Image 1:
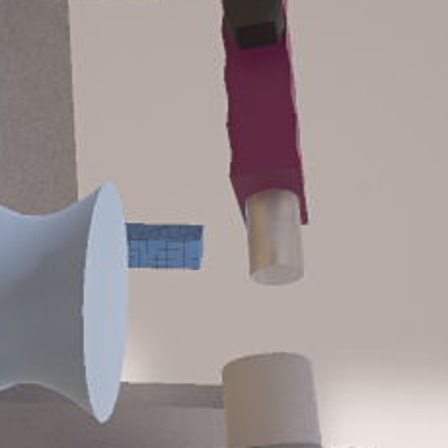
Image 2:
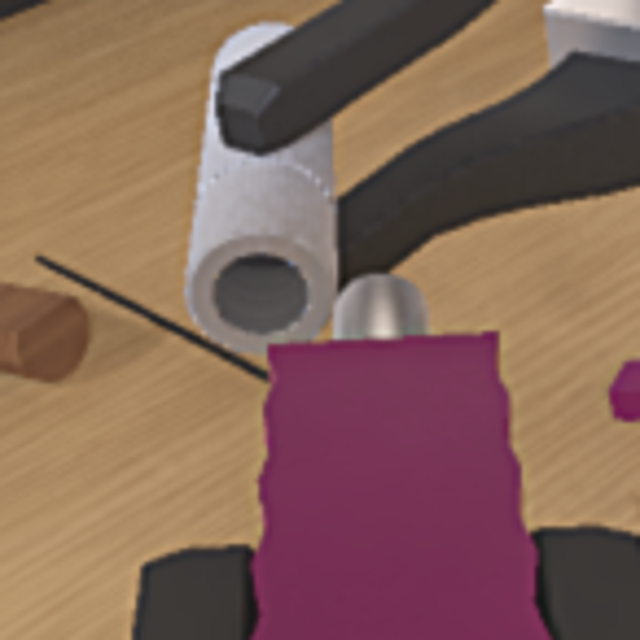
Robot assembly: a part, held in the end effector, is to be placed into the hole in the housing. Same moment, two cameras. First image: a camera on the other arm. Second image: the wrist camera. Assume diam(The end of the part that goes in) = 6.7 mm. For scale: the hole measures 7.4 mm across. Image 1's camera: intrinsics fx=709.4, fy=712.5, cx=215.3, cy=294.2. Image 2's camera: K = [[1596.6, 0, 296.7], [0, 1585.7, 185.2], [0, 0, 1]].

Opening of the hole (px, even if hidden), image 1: (266, 364)
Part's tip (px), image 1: (277, 275)
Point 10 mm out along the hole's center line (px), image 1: (259, 292)
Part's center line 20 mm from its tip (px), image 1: (266, 133)
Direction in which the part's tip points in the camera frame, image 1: [0.04, 0.93, -0.36]
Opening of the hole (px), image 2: (261, 295)
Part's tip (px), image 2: (381, 312)
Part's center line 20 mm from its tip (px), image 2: (390, 487)
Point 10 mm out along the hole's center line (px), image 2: (257, 371)
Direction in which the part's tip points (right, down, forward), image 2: [0.02, -0.45, 0.89]
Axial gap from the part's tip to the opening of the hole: 8.3 mm
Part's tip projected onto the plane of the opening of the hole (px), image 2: (377, 252)
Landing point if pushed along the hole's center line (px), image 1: (284, 342)
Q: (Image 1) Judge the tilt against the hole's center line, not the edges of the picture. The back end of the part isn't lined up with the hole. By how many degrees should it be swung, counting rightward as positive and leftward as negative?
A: -2°
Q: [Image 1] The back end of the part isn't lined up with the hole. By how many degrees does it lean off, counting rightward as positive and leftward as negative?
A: +2°
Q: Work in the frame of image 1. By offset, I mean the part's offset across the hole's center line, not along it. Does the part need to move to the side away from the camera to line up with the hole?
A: Yes
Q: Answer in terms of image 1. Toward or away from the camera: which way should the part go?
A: Away from the camera
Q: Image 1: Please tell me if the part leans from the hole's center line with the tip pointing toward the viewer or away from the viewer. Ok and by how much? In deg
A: 0°
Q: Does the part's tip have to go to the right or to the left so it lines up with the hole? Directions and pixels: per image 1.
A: Left
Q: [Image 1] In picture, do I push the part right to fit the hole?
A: No
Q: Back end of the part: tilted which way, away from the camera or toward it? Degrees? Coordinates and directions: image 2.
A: Toward the camera, 2°
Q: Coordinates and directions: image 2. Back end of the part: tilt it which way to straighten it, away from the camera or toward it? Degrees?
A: Away from the camera, 2°
